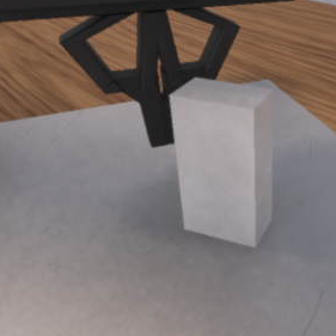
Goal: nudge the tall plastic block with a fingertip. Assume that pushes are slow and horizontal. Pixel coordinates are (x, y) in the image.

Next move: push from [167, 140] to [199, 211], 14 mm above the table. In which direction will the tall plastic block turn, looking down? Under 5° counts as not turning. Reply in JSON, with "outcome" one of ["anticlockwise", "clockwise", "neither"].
{"outcome": "anticlockwise"}
